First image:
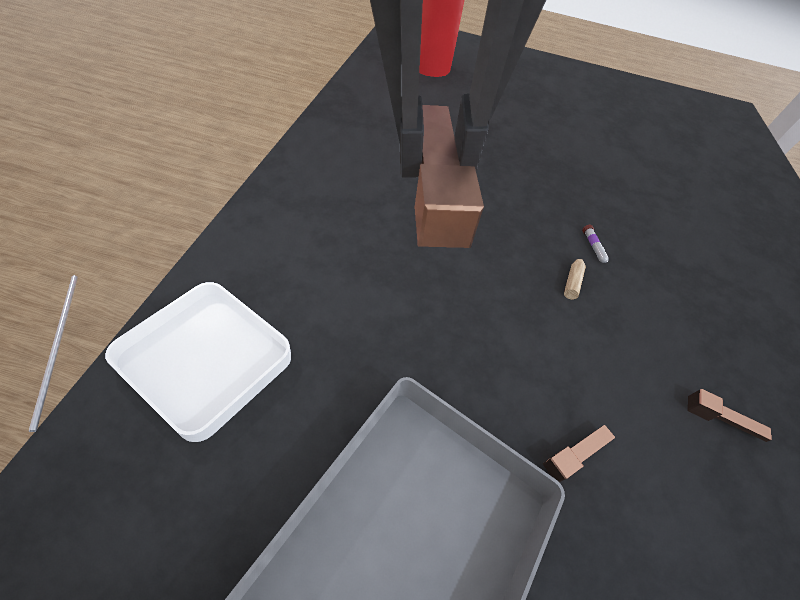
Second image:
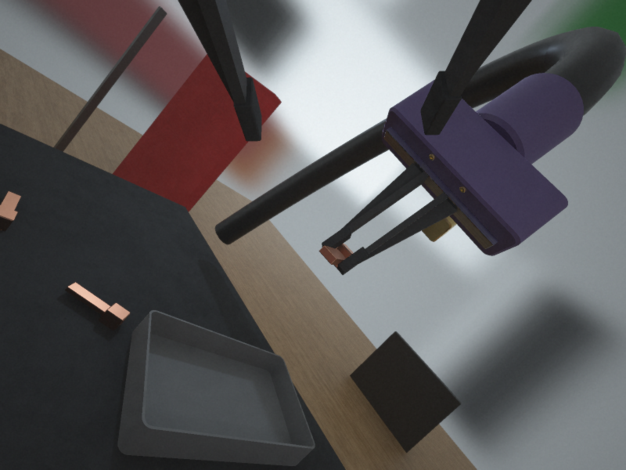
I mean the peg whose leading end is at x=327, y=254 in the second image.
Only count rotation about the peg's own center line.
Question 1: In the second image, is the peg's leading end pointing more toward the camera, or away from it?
toward

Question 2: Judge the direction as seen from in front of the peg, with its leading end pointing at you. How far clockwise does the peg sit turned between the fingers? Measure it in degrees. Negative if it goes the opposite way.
-5

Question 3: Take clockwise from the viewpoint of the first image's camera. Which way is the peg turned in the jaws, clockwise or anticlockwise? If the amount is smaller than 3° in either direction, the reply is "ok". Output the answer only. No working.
clockwise

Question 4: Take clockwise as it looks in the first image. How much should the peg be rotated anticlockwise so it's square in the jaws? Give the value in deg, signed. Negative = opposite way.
+5
